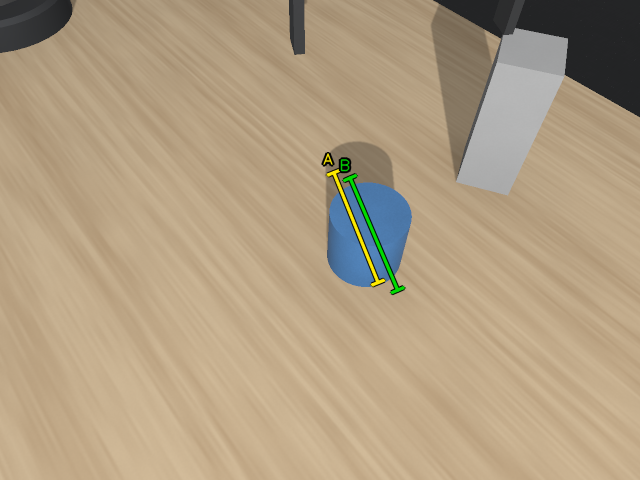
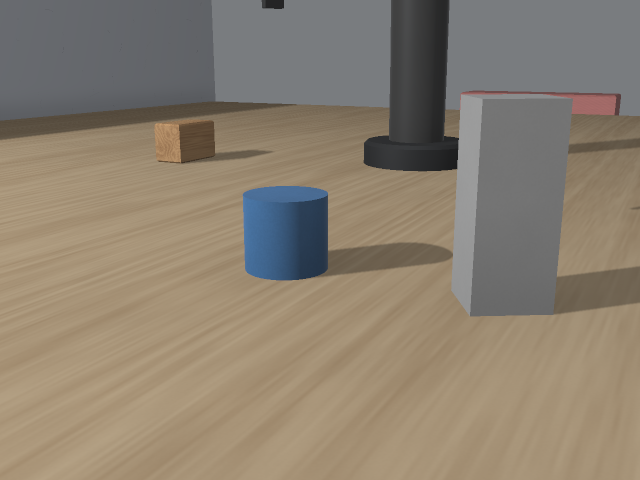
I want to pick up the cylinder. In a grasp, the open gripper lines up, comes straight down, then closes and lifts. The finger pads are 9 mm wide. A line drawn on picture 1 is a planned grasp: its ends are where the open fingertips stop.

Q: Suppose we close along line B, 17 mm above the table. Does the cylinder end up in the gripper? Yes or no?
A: Yes
